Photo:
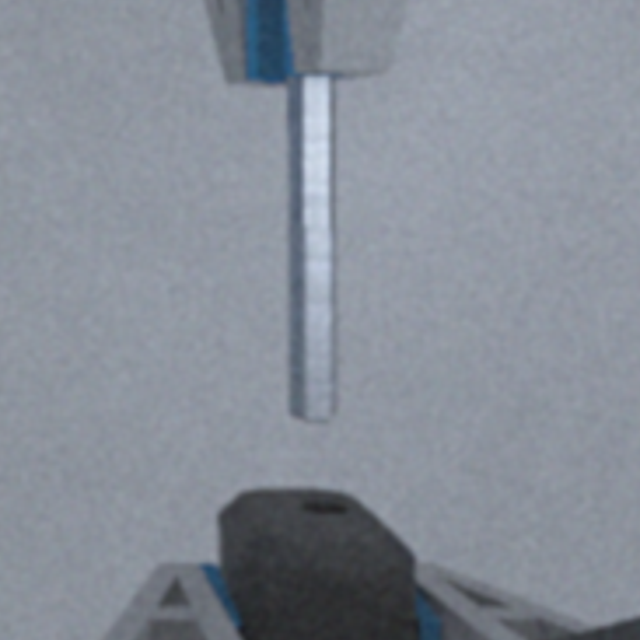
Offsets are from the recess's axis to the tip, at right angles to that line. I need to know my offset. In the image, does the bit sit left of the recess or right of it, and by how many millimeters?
Left of it, 1.0 mm
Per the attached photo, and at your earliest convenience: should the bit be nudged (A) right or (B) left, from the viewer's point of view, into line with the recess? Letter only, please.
A
